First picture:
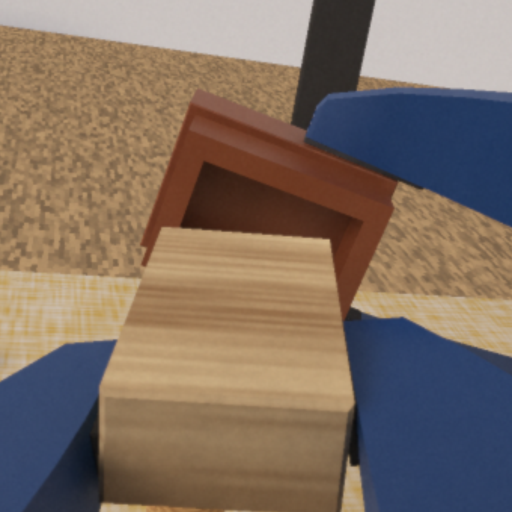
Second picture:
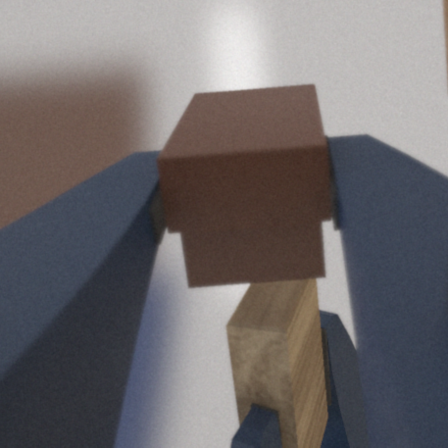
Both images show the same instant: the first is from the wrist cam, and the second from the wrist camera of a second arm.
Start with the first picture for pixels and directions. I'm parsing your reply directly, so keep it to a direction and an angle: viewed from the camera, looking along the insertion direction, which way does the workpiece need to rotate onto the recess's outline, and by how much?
clockwise 17°

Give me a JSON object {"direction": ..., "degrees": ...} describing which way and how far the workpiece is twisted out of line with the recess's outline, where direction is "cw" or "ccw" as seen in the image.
{"direction": "ccw", "degrees": 17}

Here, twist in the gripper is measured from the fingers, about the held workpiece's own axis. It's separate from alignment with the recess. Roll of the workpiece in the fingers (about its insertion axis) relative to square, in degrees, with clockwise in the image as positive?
9°

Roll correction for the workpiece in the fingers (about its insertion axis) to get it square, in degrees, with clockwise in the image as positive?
-9°

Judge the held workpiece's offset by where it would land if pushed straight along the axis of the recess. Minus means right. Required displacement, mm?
-2.9 mm

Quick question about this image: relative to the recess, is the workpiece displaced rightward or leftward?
It's displaced leftward.
